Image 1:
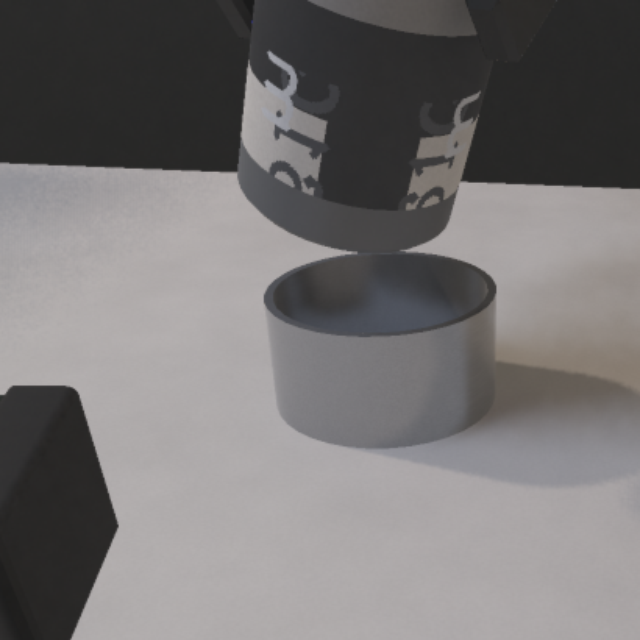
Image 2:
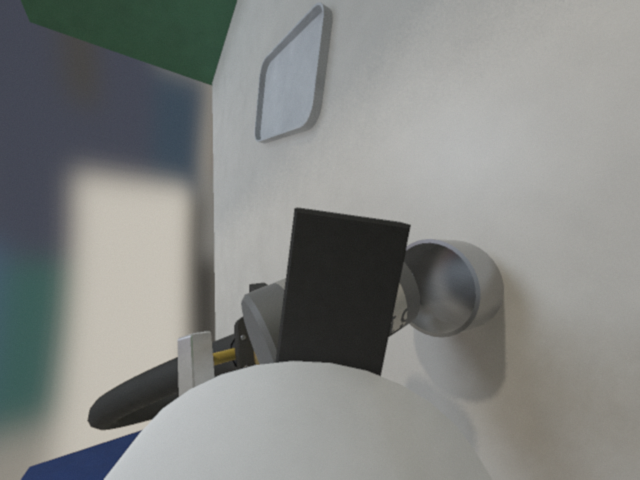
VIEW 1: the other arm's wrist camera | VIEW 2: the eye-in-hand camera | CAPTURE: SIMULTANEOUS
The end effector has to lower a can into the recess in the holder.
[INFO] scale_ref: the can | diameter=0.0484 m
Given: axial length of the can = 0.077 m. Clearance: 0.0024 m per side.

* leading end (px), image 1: (344, 198)
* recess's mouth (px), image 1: (380, 289)
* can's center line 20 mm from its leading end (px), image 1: (360, 114)
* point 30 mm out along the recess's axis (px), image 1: (373, 166)
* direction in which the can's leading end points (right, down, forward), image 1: [-0.23, 0.70, 0.67]
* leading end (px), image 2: (386, 283)
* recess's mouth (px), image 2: (428, 286)
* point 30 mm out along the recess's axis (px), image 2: (395, 291)
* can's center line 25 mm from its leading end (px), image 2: (352, 300)
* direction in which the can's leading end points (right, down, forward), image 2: [0.84, -0.29, 0.47]
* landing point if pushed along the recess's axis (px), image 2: (413, 280)
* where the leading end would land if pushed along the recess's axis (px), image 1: (352, 302)

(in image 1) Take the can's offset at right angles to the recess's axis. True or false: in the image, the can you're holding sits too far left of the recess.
True

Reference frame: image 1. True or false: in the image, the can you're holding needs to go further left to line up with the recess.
False

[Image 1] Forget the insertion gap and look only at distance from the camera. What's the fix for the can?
Move it away from the camera.

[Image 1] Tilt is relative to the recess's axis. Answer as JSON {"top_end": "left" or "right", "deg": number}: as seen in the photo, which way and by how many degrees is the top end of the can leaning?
{"top_end": "right", "deg": 14}

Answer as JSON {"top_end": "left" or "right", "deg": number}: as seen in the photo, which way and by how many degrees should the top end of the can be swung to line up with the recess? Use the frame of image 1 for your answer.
{"top_end": "left", "deg": 14}

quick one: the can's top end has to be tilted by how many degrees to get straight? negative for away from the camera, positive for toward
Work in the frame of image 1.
-13°

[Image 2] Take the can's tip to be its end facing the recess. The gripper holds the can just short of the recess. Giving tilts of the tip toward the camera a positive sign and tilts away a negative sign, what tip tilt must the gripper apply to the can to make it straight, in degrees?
-10°

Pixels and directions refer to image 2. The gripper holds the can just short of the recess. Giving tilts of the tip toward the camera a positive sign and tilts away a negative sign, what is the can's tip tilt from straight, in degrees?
+10°
